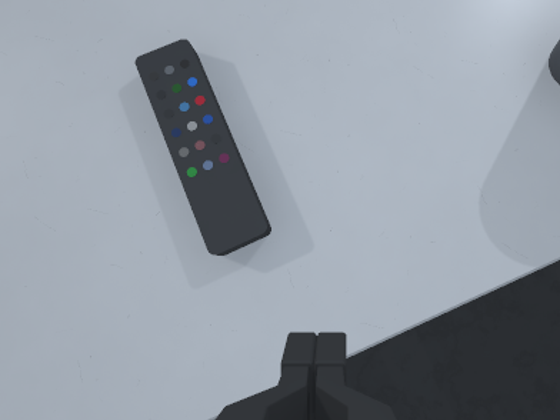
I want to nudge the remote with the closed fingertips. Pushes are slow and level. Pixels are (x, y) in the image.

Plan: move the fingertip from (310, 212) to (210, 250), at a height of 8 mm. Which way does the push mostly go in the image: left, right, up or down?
left

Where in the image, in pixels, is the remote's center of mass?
(202, 144)

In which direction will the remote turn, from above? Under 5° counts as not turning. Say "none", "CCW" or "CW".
CW
